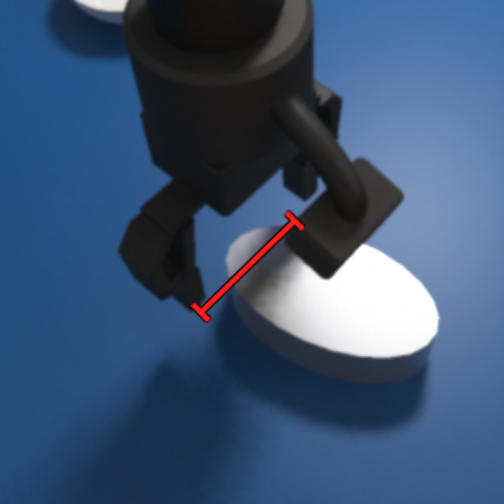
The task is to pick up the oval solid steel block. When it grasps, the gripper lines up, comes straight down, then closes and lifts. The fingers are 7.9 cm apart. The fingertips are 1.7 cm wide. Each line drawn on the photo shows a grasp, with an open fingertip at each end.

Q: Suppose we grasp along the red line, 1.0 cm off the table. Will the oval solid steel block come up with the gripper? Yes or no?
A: No
